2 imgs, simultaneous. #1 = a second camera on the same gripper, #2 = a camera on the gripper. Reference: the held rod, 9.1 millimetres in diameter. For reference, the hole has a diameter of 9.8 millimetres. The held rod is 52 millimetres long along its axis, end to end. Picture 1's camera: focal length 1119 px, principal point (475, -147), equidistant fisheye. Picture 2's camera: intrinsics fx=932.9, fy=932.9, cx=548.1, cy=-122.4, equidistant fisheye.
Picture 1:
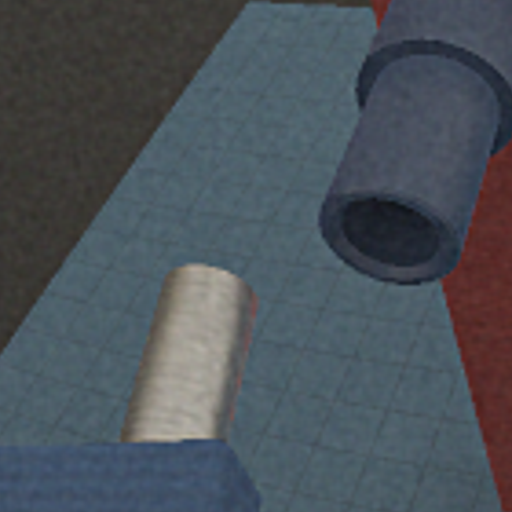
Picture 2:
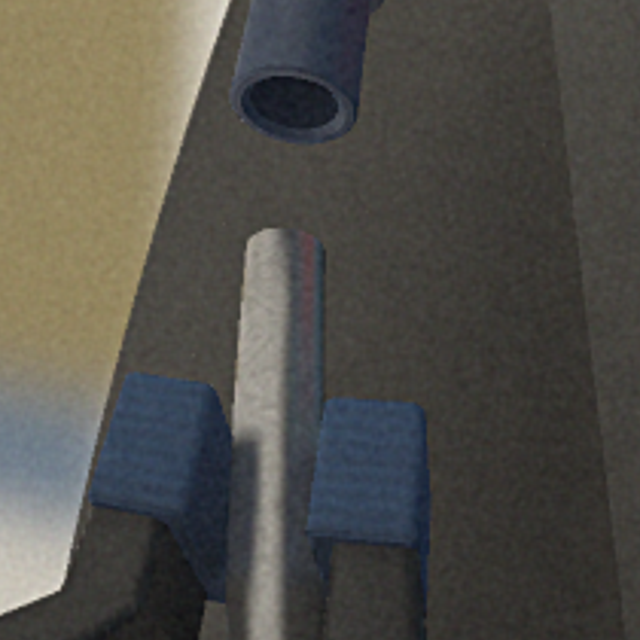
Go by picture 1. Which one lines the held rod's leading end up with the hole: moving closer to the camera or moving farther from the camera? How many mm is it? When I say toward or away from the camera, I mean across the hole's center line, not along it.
6.1 mm closer
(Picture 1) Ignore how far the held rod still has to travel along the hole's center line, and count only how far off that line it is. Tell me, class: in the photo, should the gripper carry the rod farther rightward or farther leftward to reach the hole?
It should carry it farther rightward.
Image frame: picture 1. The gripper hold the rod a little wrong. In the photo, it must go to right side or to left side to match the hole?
Right side
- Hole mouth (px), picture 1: (387, 240)
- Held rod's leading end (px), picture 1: (210, 294)
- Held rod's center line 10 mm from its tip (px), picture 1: (188, 383)
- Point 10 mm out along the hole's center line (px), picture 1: (359, 320)
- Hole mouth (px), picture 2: (293, 109)
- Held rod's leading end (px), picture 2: (286, 251)
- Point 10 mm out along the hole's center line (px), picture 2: (280, 187)
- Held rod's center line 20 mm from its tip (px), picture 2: (279, 405)
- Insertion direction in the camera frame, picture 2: [-0.05, -0.63, 0.77]
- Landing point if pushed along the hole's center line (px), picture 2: (295, 180)
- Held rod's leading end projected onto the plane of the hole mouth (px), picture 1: (246, 221)
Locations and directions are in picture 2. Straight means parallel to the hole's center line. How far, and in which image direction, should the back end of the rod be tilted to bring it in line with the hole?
3° to the left
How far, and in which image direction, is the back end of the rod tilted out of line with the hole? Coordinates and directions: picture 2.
3° to the right
